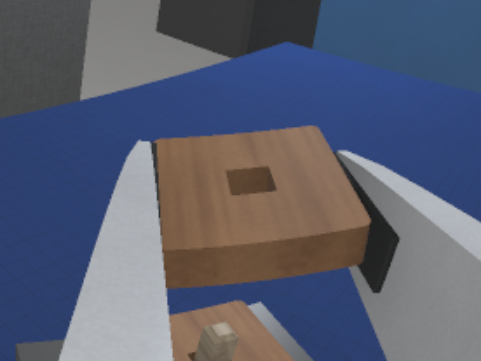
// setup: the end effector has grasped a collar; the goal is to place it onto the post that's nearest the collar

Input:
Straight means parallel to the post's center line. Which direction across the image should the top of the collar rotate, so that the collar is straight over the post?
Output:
Right
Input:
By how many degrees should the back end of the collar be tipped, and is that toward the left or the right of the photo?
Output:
9°, toward the right.
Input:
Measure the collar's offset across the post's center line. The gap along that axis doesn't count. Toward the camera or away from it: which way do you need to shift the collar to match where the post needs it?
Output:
Toward
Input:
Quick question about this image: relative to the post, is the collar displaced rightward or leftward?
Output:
It's displaced leftward.
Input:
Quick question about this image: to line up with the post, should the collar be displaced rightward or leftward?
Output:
It should be displaced rightward.
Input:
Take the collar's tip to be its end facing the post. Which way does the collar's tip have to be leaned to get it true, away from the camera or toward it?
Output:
Toward
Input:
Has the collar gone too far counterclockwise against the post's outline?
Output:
No
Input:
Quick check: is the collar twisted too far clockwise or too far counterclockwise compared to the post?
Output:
clockwise
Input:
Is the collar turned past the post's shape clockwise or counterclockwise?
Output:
clockwise
